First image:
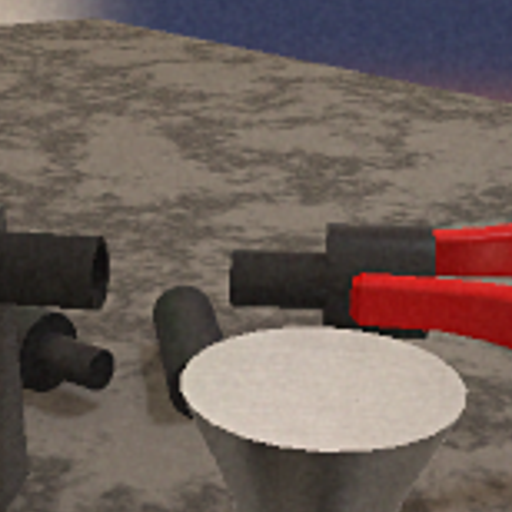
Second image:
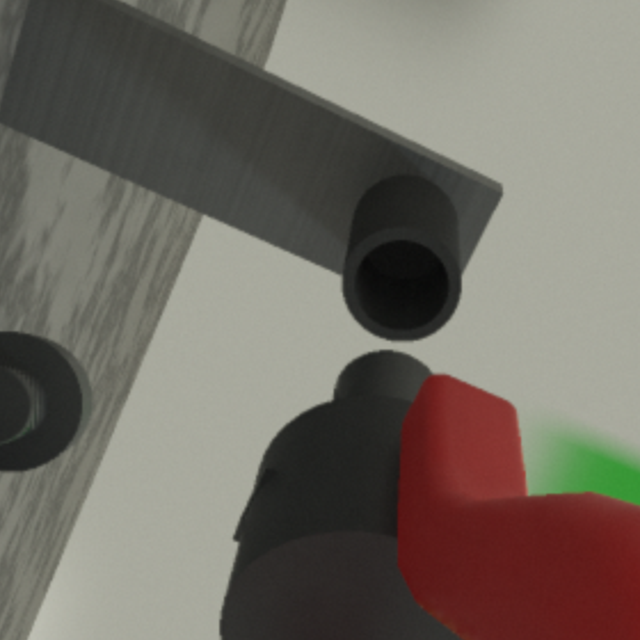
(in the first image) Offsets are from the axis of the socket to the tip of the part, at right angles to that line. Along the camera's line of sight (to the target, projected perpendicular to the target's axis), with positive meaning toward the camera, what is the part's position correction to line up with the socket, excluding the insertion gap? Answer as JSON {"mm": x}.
{"mm": 2.5}

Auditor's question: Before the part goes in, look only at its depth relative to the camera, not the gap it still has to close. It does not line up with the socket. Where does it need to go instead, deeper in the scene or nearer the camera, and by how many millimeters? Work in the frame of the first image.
Nearer the camera, 2.5 mm

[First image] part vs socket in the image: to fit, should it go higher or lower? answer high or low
low

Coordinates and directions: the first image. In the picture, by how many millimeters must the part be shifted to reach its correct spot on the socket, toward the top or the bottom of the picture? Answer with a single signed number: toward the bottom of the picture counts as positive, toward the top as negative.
+1.1 mm

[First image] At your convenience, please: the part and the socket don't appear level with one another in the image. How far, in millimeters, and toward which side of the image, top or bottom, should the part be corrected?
Toward the bottom, 1.1 mm

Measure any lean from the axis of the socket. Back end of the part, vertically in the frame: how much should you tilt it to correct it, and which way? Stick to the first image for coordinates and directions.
2°, down

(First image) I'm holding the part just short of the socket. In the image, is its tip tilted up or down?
Down

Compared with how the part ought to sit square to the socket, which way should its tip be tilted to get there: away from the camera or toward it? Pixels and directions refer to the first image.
Away from the camera
